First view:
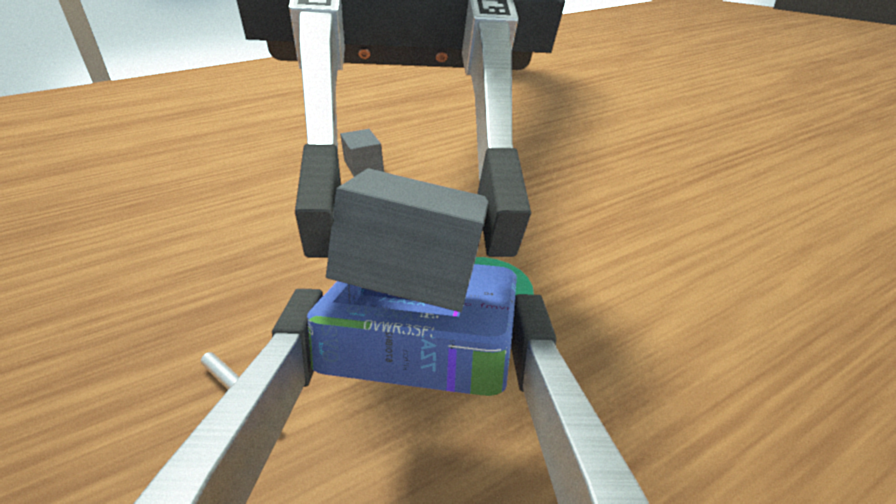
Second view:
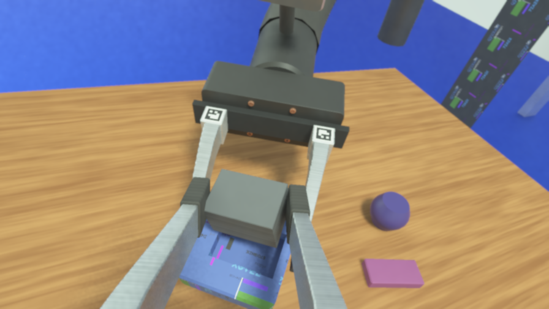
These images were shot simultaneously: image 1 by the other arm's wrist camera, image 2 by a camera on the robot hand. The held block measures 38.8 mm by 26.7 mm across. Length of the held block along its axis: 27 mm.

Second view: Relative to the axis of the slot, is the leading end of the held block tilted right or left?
right
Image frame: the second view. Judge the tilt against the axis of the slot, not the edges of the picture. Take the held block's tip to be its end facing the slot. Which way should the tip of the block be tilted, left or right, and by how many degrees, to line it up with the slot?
Left, 9 degrees
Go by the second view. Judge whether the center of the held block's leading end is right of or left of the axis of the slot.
right
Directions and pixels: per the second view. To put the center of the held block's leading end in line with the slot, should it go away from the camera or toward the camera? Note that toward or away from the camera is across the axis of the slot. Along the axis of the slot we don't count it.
toward
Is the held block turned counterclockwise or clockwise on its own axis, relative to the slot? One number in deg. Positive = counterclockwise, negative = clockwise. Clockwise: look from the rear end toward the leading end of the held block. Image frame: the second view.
+1
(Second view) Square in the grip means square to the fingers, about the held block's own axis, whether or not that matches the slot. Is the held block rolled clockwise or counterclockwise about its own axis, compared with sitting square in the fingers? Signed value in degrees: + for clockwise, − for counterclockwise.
+15
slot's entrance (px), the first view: [405, 290]
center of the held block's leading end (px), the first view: [403, 277]
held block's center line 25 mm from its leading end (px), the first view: [418, 197]
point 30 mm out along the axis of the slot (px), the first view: [406, 202]
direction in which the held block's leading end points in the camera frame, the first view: [-0.20, 0.91, 0.36]
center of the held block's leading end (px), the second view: [252, 218]
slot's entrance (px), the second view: [248, 244]
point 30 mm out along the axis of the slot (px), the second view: [248, 226]
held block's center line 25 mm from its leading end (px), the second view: [245, 198]
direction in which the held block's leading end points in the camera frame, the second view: [0.09, 0.59, 0.80]
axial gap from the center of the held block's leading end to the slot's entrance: 10.3 mm
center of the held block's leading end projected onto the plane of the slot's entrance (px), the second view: [252, 224]
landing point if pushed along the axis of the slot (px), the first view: [403, 308]
